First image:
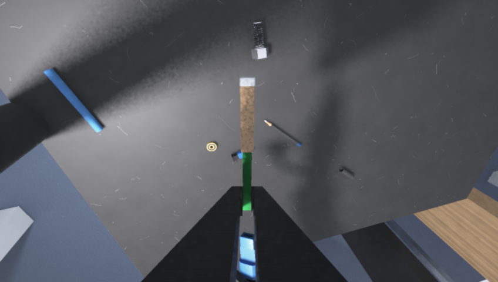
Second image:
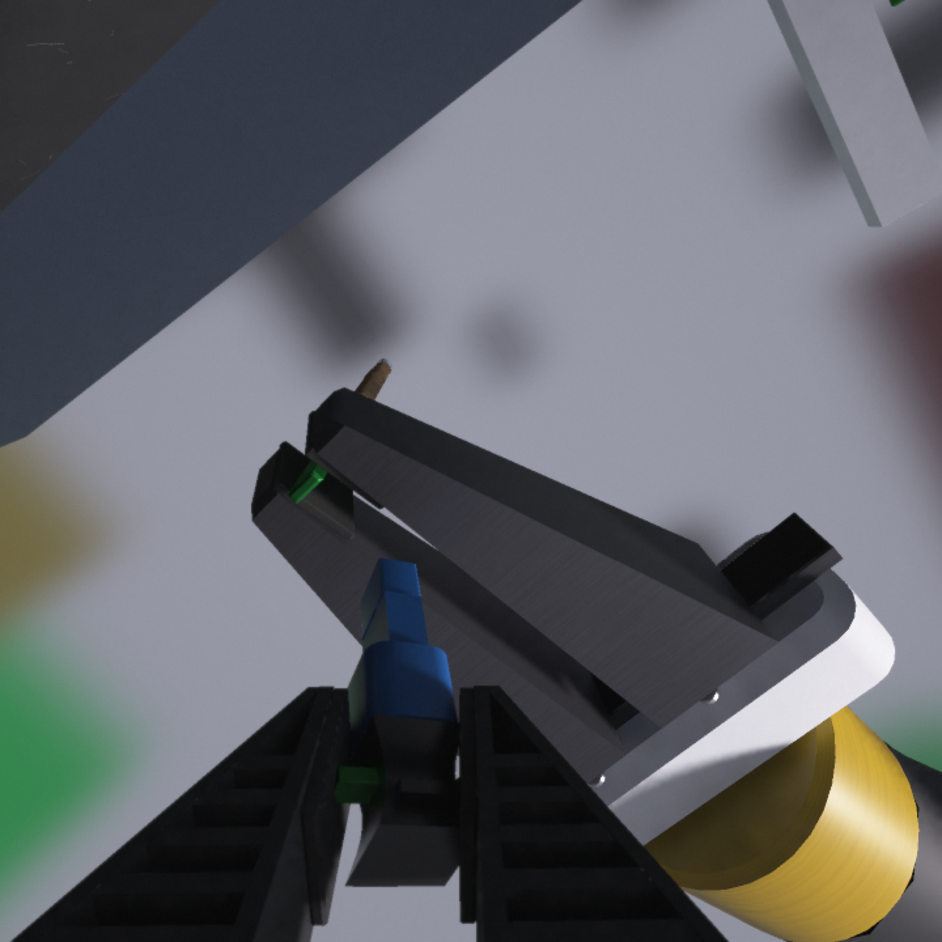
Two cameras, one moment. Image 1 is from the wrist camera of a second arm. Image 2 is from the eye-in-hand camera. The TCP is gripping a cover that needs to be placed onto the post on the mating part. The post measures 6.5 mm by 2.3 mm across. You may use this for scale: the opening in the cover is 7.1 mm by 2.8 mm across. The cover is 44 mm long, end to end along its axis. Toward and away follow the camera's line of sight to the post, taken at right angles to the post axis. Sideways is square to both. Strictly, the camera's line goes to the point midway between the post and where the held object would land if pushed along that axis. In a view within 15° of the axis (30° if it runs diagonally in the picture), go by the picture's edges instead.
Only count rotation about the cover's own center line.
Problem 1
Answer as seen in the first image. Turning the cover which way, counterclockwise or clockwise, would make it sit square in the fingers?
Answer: Clockwise
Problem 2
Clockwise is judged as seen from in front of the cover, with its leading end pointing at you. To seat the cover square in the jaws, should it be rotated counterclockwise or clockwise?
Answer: Clockwise
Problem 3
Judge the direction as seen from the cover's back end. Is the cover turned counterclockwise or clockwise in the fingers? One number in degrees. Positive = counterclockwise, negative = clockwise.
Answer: -21.5
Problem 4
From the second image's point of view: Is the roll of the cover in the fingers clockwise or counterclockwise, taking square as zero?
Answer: Clockwise
